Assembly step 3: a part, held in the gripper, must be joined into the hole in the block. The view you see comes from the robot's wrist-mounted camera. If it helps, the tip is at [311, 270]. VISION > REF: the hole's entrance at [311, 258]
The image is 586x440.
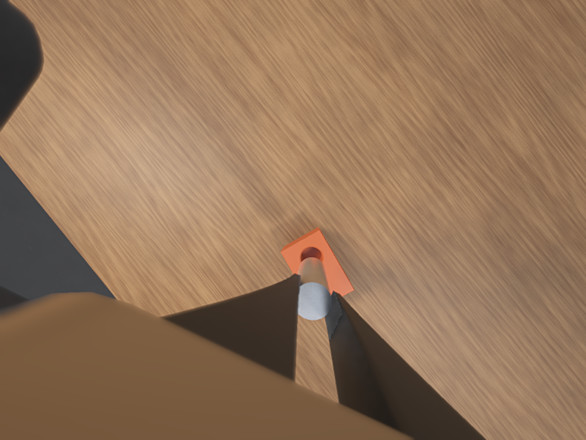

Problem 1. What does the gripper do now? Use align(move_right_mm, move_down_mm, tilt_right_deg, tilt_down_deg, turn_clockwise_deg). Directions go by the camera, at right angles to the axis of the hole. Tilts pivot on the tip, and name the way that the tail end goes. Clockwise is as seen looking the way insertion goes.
align(0.0, 0.0, 0, 0, 0)

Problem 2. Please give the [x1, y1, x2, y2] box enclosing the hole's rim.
[300, 247, 322, 268]

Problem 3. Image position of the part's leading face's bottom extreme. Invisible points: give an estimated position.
[311, 283]

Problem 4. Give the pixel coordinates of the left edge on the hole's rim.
[300, 257]

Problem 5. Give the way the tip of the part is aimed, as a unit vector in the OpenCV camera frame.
[0.08, -0.07, 0.99]

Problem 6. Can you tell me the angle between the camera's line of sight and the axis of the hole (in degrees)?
13

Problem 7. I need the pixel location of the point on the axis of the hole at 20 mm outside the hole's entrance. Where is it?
[311, 264]

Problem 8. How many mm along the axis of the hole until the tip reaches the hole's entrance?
Unclear from nearly end-on: roughly 32 to 52 mm. A look from the side would settle it.

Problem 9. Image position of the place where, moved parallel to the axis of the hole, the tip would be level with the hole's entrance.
[311, 258]
